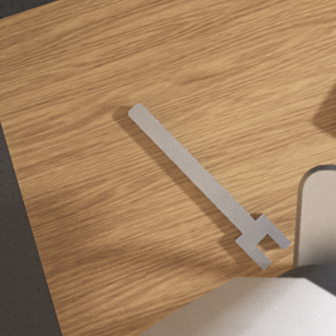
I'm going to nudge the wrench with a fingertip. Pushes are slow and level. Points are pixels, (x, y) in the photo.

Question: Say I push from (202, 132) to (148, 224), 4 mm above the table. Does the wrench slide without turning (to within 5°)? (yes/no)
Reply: no
